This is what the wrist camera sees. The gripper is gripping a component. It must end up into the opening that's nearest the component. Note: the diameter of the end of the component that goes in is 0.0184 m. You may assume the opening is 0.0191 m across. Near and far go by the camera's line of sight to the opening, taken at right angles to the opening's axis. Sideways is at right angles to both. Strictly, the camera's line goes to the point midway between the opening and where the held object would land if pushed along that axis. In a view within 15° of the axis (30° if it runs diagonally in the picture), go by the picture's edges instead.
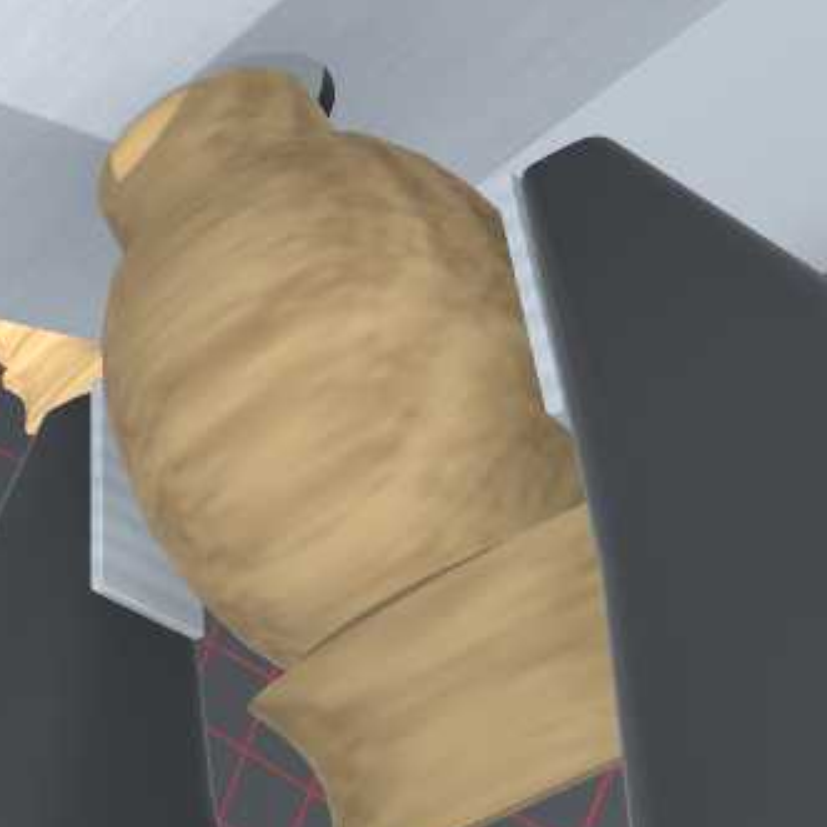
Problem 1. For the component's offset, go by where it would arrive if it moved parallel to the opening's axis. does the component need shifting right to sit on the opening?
yes

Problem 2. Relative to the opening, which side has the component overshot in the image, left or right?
Left

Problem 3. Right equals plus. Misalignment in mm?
-1.6 mm

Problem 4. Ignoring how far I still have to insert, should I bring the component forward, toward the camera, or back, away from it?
I should bring it back.

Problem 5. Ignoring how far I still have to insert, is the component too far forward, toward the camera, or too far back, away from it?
It's too far forward.
